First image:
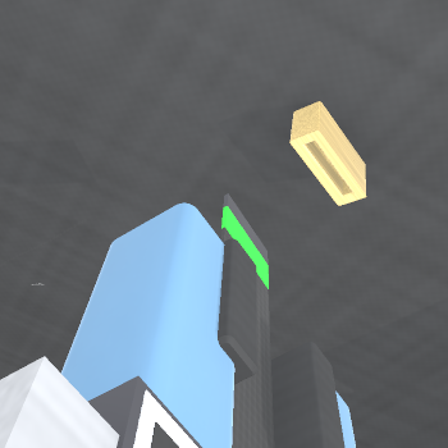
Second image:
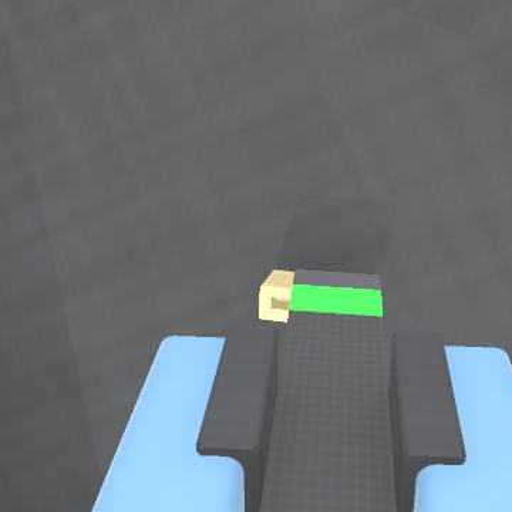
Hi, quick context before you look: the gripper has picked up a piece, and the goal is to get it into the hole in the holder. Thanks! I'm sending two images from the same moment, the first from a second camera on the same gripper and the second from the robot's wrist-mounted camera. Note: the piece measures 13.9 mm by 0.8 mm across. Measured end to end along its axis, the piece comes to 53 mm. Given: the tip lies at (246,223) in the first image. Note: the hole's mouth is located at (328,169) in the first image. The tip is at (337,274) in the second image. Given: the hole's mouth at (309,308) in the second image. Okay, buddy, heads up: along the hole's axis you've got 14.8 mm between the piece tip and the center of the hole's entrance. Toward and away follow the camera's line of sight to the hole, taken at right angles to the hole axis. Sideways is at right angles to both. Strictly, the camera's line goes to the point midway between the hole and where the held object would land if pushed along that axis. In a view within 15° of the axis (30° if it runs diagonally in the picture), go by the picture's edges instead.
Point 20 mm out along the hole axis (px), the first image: (325,253)
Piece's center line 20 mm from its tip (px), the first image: (245,303)
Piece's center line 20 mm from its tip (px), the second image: (334,364)
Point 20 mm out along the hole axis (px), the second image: (283,357)
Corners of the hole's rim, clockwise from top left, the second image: (270,297), (349,307), (348,318), (270,308)
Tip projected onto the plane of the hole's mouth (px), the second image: (350,247)
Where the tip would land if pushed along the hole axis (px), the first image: (257,166)
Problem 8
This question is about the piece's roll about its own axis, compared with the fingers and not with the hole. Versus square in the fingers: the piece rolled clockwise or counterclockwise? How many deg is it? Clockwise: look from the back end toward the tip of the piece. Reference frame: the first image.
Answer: 2° clockwise
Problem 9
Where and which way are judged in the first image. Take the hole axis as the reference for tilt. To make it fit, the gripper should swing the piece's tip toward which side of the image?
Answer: Right
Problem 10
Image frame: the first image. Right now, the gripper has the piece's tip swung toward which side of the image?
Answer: Left
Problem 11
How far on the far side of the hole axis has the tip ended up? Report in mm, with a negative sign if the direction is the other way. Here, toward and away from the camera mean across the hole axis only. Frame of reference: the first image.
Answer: 1.6
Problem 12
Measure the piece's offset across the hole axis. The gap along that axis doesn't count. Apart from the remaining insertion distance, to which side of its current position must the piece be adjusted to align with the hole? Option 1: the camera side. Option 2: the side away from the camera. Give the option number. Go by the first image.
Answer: 1
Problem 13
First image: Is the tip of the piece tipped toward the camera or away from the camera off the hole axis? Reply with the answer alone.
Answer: Away
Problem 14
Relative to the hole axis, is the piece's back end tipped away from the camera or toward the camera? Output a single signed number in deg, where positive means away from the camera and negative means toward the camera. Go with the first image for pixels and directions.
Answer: -16
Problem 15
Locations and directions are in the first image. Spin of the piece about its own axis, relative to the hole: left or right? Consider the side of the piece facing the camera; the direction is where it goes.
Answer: Right
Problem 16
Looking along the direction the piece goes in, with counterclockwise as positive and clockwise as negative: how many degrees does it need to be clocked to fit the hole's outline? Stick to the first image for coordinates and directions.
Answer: 2°
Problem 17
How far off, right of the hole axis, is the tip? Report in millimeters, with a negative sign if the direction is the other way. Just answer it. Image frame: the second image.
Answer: 1.6
